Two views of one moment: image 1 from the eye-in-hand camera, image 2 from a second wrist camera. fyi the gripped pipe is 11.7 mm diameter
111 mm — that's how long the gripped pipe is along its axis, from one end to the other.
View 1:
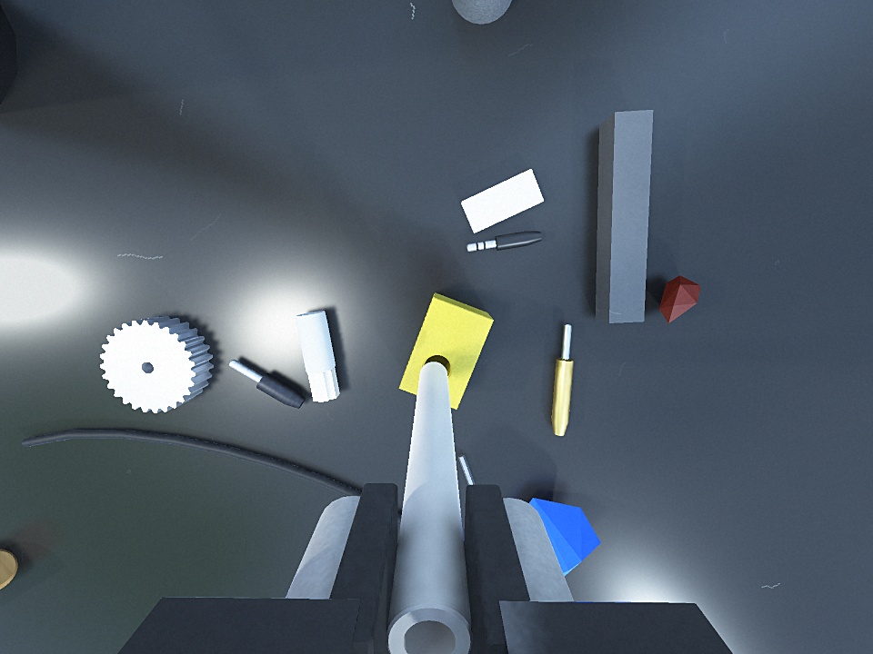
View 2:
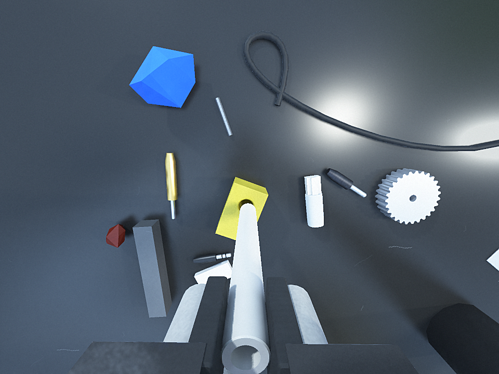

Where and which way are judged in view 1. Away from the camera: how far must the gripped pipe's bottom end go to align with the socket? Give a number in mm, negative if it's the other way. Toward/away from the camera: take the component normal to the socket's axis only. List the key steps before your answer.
View 1: leading end at (433, 375), socket at (437, 368)
View 2: leading end at (247, 211), socket at (246, 207)
Let g be the gap along the axis, d the offset away from view 1's camera, and s the offset to the right in view 1
s ≈ -1.3 mm
In view 1 it looks 2.8 mm out along the axis: 0.28 g + 0.96 d + 0.01 s = 2.8
In view 2 it looks 3.0 mm out along the axis: 0.31 g - 0.95 d - 0.08 s = 3.0
Solving: g = 9.7 mm, d = 0.1 mm
Answer: -0.1
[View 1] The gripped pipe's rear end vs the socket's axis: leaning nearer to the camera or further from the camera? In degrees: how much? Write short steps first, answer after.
If it were straight, the gripped pipe would be seen about 17° from end-on
It's seen about 19° from end-on
Its rear end leans 19 - 17 = 2° further from the camera, so its leading end points nearer to the camera
Answer: 2 degrees further
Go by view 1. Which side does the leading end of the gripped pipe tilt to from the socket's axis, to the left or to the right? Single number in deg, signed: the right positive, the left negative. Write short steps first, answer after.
Leading end at (433, 375)
50 mm back along its center line: (432, 430)
If it were straight, that would be at (429, 425)
The difference has a component of 3.8 px to the right
At about 3.42 px/mm, that's 3.8 / 3.42 = 1.1 mm
Its rear end leans asin(1.1 / 50) = 1° that way, so its leading end points to the left
Answer: -1
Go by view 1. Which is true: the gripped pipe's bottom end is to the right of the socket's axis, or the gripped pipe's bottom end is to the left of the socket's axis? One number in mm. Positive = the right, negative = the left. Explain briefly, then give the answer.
Leading end at (433, 375), socket at (437, 368)
Gap along the axis ≈ 9.6 mm
Pushed straight in, it lands at (434, 368)
Its miss has a component of 3.0 px to the left
Scale that way ≈ 2.23 px/mm
Offset = 3.0 / 2.23 = 1.3 mm
Answer: -1.3
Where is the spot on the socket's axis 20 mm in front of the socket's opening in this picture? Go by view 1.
(436, 382)
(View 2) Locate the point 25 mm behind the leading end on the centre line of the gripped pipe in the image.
(247, 223)
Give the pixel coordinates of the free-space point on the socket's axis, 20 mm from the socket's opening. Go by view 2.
(246, 216)
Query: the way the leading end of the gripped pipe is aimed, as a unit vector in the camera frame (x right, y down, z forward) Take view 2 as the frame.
[0.00, -0.20, 0.98]
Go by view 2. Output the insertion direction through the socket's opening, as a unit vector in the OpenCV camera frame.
[-0.02, -0.22, 0.97]
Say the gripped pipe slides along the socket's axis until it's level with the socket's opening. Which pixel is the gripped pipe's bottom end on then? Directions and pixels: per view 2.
(247, 206)
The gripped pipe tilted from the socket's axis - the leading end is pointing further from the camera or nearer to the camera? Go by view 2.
Further
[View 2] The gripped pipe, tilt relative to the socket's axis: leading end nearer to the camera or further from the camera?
Further
